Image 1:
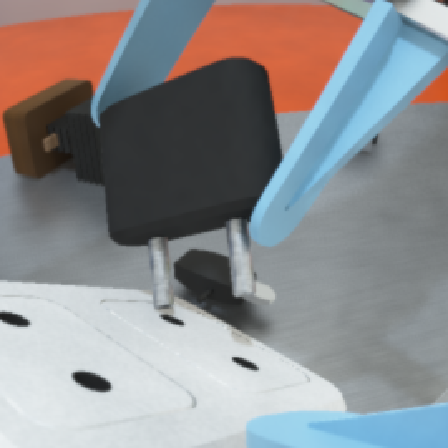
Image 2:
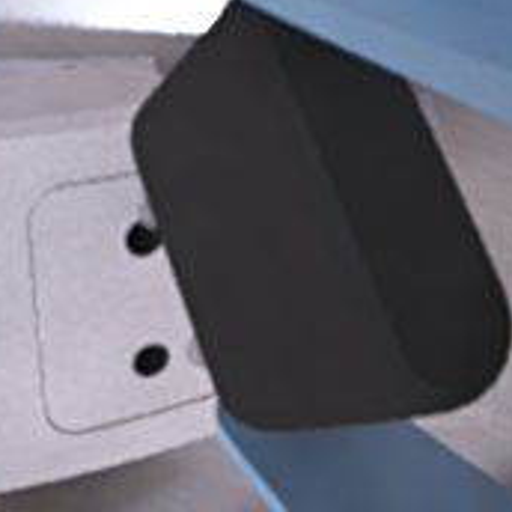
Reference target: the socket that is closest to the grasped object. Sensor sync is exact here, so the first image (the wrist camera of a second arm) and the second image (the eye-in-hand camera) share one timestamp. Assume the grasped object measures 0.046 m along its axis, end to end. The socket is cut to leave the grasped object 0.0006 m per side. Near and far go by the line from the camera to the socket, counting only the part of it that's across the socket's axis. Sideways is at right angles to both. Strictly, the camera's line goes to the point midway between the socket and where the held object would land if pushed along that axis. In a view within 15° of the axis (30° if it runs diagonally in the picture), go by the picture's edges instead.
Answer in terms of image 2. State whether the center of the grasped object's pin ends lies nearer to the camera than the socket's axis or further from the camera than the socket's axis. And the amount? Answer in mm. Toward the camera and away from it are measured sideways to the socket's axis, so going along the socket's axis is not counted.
2.9 mm nearer
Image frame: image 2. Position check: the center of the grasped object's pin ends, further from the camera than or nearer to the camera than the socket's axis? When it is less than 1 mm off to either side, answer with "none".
Nearer
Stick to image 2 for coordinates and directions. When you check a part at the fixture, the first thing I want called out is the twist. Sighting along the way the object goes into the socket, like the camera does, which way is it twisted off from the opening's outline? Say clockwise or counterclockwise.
counterclockwise
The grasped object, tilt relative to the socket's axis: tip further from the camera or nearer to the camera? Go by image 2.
Further
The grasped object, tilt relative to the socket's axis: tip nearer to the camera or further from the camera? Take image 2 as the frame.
Further
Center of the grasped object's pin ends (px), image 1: (202, 302)
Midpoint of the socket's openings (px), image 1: (207, 340)
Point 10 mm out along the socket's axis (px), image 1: (226, 294)
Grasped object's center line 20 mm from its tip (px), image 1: (192, 205)
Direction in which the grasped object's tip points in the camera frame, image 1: [0.10, 0.99, -0.07]
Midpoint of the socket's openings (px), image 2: (148, 301)
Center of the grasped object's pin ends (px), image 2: (176, 282)
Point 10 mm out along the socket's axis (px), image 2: (184, 330)
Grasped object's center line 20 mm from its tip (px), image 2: (245, 248)
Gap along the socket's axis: 6.0 mm
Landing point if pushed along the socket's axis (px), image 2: (154, 267)
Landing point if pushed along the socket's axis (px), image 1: (192, 329)
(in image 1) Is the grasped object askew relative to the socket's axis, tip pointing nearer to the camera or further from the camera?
Nearer
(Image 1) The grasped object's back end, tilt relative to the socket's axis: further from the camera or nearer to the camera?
Further
